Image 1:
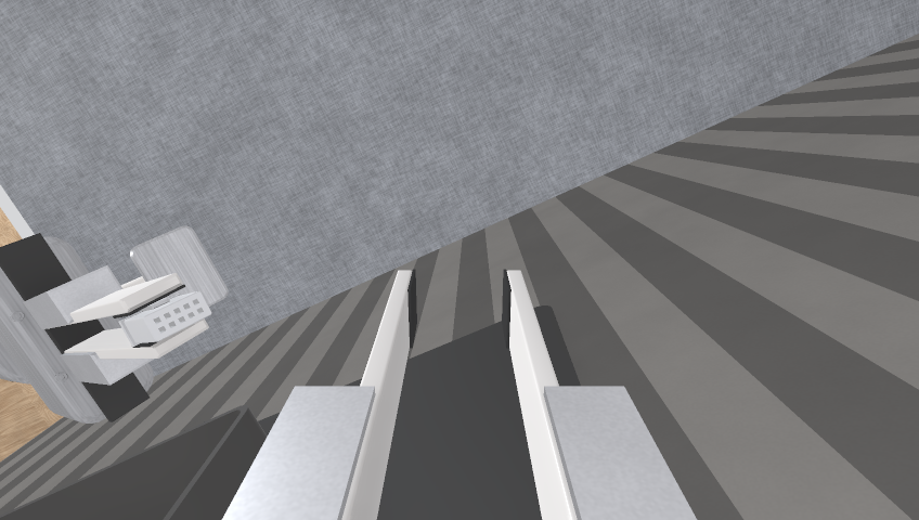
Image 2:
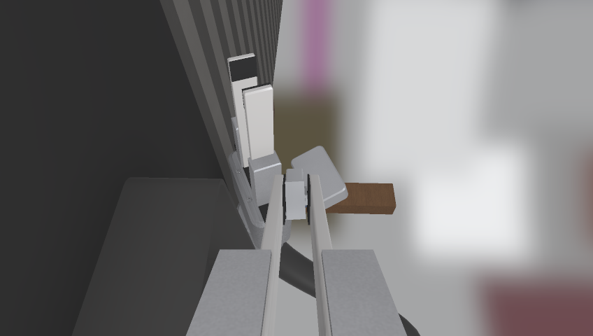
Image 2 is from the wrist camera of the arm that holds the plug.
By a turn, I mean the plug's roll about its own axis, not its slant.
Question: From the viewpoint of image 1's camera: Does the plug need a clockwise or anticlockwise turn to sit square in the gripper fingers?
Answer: Anticlockwise
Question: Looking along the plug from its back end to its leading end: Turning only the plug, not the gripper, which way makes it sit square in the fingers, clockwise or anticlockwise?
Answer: Clockwise
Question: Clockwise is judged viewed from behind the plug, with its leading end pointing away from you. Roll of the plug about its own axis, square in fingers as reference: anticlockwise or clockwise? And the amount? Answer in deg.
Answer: Anticlockwise, 3.3°
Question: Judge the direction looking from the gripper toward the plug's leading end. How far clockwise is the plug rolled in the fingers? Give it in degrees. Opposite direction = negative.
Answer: -3.3
